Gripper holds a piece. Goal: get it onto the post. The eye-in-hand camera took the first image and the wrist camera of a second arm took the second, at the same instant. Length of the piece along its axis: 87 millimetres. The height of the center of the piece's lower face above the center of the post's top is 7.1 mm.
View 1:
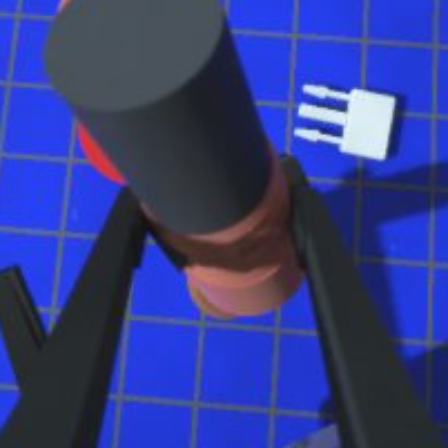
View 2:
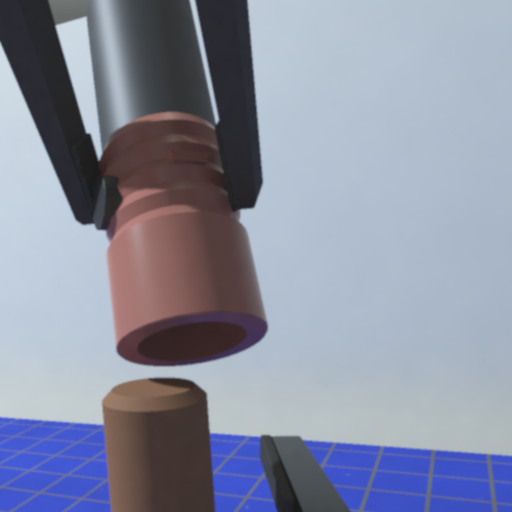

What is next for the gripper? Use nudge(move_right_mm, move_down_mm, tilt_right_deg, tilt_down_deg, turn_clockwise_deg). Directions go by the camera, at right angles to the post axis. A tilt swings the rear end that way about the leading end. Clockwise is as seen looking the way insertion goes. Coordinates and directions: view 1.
nudge(-5.9, 7.0, 13, 25, 0)
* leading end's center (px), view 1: [249, 254]
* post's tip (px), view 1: [225, 280]
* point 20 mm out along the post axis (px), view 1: [226, 292]
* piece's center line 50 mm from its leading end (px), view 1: [198, 157]
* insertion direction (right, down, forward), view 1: [0.02, 0.17, 0.99]
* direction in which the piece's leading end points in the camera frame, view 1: [0.24, 0.56, 0.79]
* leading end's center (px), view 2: [191, 342]
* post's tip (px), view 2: [153, 386]
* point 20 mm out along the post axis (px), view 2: [145, 280]
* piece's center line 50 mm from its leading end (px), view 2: [158, 134]
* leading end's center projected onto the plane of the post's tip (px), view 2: [194, 378]
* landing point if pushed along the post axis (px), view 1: [248, 252]
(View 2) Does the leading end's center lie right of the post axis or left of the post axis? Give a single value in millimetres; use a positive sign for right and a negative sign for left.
7.9
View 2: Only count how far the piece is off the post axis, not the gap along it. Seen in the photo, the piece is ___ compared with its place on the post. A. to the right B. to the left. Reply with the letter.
A
